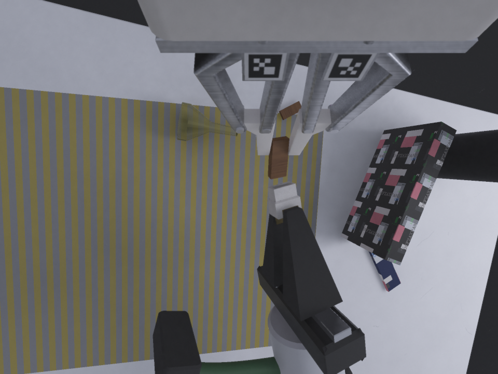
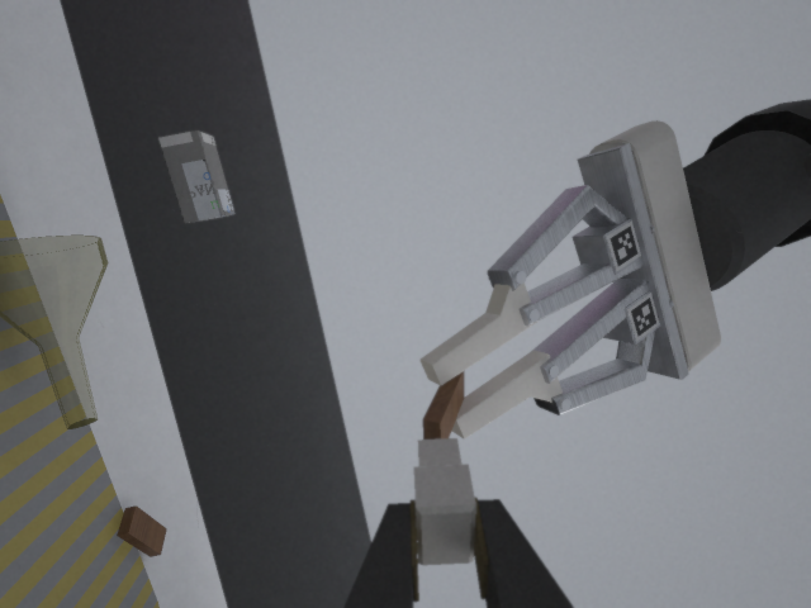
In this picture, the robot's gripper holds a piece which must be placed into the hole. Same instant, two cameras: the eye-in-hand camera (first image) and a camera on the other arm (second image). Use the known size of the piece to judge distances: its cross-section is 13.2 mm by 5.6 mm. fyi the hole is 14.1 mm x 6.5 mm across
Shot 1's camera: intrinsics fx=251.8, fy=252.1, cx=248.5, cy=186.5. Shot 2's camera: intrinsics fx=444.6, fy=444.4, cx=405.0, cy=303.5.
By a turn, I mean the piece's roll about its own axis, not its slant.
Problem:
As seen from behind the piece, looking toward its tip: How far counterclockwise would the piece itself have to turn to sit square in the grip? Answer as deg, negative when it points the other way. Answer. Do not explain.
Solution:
-20.9
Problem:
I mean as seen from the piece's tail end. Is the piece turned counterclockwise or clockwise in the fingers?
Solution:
counterclockwise
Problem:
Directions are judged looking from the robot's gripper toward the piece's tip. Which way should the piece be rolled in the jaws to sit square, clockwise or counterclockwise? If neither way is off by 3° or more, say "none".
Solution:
clockwise
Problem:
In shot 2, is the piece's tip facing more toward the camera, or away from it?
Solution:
toward
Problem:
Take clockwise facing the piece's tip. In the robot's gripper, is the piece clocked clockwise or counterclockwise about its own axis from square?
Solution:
clockwise
